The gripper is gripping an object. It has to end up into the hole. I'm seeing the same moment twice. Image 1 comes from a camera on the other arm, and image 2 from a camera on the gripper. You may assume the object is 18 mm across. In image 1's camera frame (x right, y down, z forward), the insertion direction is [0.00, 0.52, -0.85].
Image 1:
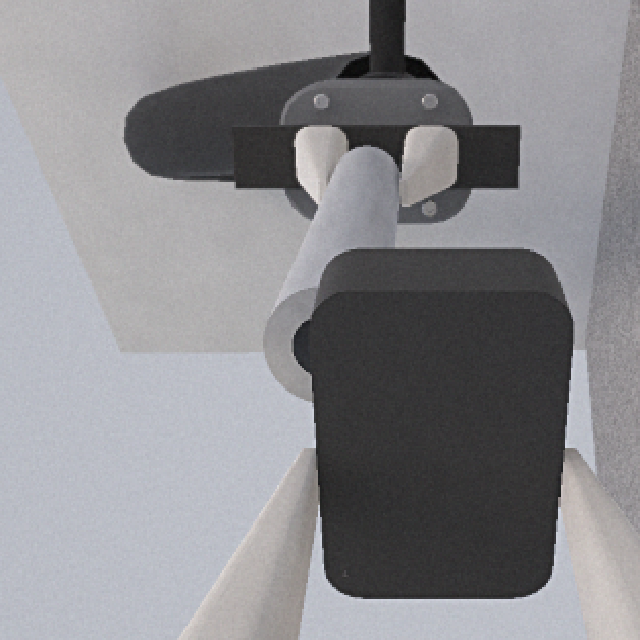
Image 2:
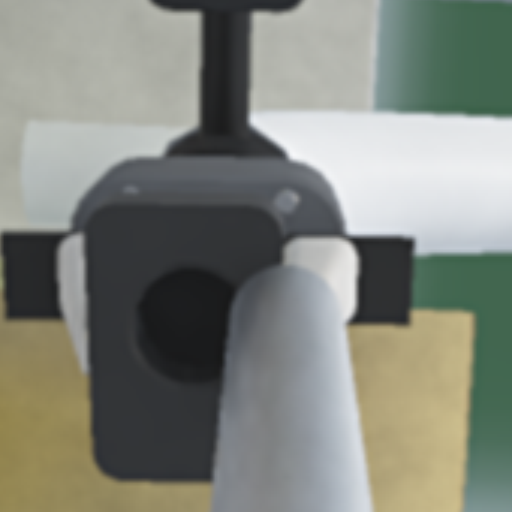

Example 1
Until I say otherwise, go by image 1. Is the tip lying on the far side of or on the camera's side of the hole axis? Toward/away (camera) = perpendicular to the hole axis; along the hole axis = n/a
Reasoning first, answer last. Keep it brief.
Image 1: tip at [324, 347], hole at [430, 382]
Image 2: tip at [286, 322], hole at [191, 328]
Let g be the gap along the axis, d the offset away from image 1's camera, and s the offset to the right in image 1
s ≈ -15.8 mm
In image 1 it looks 5.3 mm out along the axis: 0.43 g - 0.9 d - 0.12 s = 5.3
In image 2 it looks -5.0 mm out along the axis: 0.21 g + 0.91 d + 0.36 s = -5.0
Solving: g = 6.4 mm, d = -0.7 mm
Answer: camera's side

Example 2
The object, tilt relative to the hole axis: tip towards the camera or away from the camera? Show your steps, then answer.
Tip at [324, 347]
50 mm back along its center line: [347, 259]
If it were straight, that would be at [346, 242]
The difference has a component of 17.5 px away from the camera
At about 5.11 px/mm, that's 17.5 / 5.11 = 3.4 mm
Its rear end leans asin(3.4 / 50) = 4° that way, so its tip points towards the camera
Answer: towards
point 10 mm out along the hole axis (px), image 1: [430, 353]
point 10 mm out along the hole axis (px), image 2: [187, 341]
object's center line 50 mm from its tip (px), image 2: [288, 427]
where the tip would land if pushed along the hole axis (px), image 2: [286, 314]
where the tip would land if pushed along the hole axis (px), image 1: [320, 365]
